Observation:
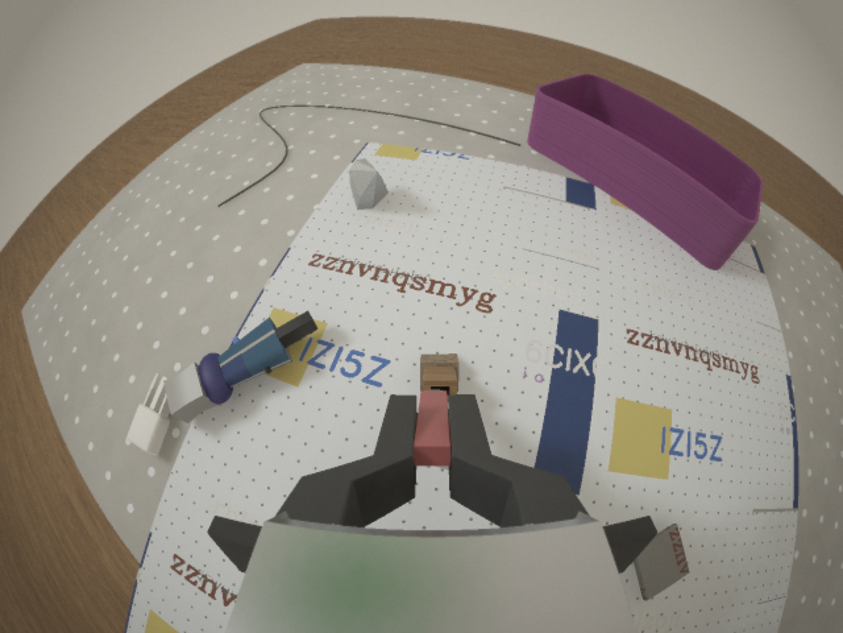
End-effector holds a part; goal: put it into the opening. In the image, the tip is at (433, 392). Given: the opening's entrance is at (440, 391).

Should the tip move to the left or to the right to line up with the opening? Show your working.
Tip at (433, 392), opening at (440, 391)
Gap along the axis ≈ 0.9 mm
Pushed straight in, it lands at (433, 391)
Its miss has a component of 6.5 px to the left
Scale that way ≈ 2.46 px/mm
Offset = 6.5 / 2.46 = 2.6 mm
=> right
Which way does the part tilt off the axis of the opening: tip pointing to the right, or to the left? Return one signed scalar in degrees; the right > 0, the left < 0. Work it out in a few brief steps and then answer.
Tip at (433, 392)
30 mm back along its center line: (432, 426)
If it were straight, that would be at (434, 426)
The difference has a component of 1.2 px to the left
At about 3.09 px/mm, that's 1.2 / 3.09 = 0.4 mm
Its back end leans asin(0.4 / 30) = 1° that way, so its tip points to the right
=> 1
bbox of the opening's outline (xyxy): [430, 386, 450, 396]
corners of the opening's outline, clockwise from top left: (430, 386), (450, 386), (449, 395), (430, 396)
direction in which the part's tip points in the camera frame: [0.04, -0.15, 0.99]
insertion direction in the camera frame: [0.02, -0.15, 0.99]
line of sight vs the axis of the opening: 21°
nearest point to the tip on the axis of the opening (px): (440, 391)
